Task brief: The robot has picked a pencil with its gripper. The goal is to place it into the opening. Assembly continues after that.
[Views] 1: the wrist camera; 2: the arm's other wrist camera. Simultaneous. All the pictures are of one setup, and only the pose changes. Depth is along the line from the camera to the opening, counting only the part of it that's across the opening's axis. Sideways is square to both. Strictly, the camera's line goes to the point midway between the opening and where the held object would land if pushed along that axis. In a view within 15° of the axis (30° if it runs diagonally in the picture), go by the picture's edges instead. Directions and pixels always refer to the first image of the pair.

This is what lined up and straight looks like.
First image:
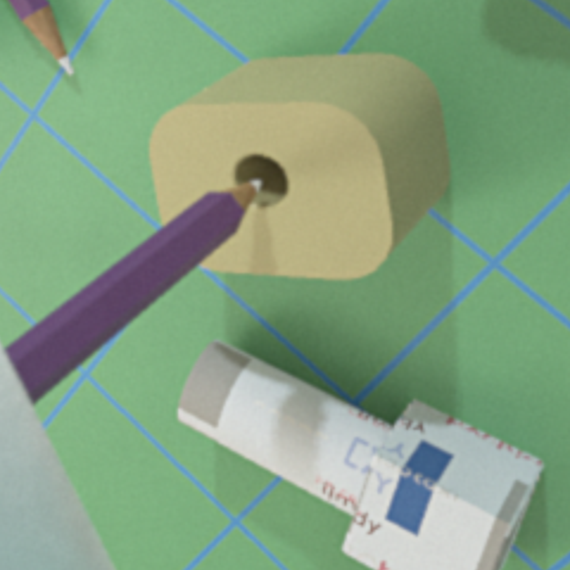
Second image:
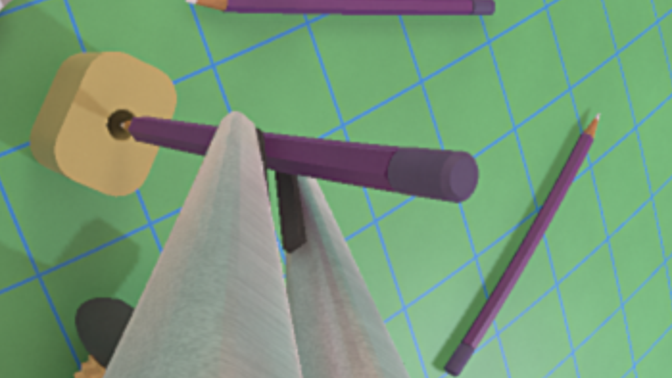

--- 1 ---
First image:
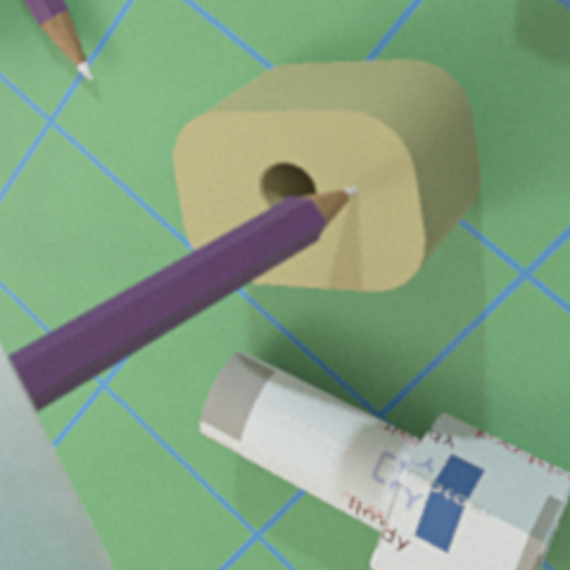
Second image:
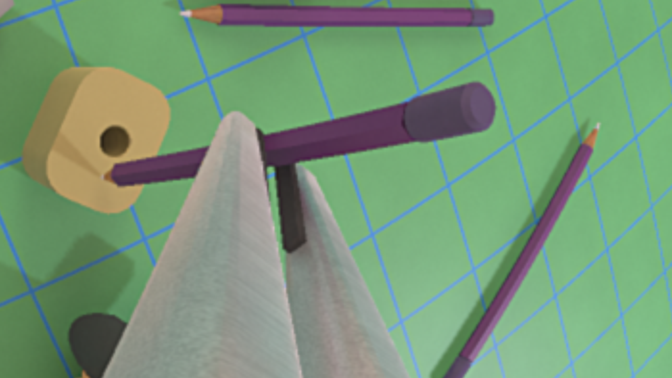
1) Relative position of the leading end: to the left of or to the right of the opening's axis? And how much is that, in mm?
10.8 mm right
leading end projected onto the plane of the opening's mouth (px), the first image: (355,188)

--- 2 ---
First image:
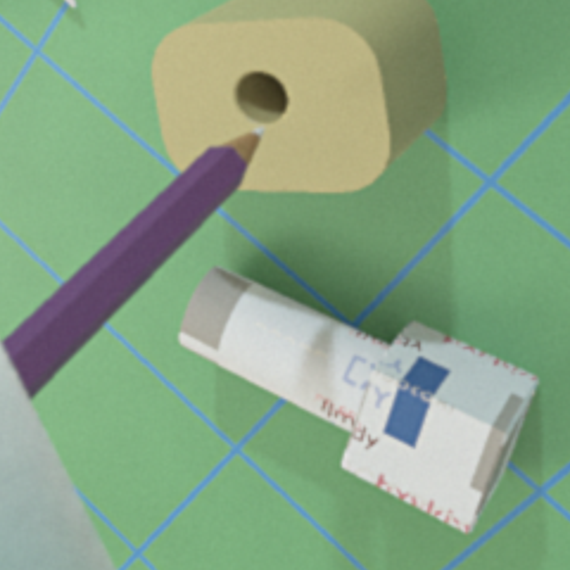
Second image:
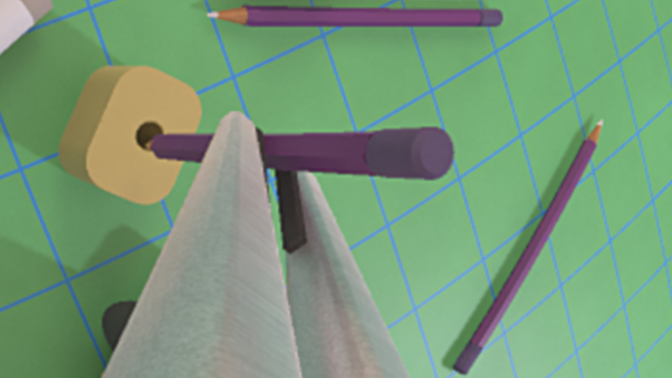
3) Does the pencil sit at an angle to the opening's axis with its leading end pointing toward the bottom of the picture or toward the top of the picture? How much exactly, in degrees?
6 deg up
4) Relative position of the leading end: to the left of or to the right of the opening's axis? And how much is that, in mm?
4.1 mm right
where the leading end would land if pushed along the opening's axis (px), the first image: (282,114)

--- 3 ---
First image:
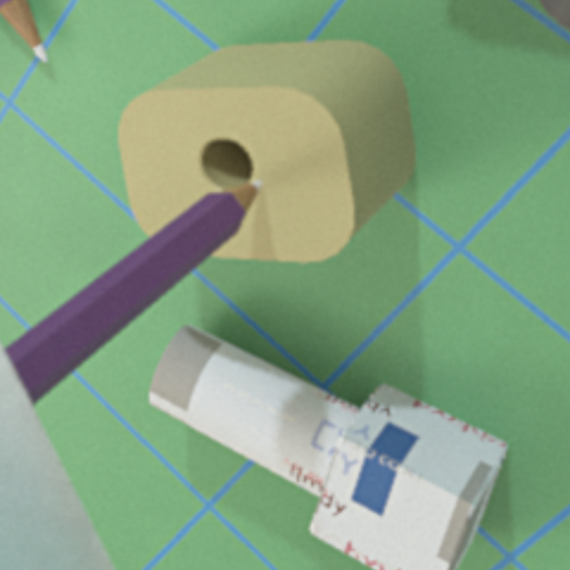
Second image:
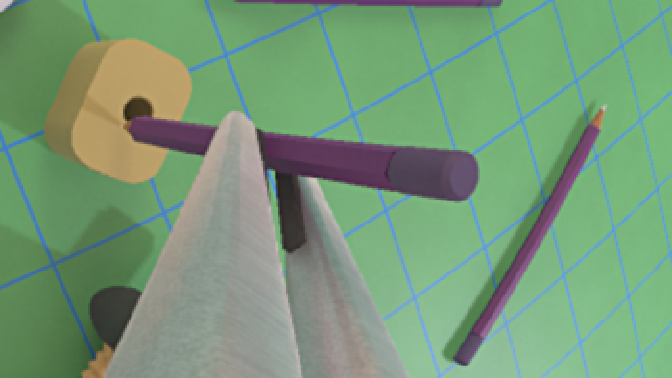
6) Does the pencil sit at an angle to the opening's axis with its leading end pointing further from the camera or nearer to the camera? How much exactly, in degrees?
0 deg
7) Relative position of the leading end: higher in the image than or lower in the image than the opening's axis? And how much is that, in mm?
5.7 mm lower
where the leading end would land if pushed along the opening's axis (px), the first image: (260,182)
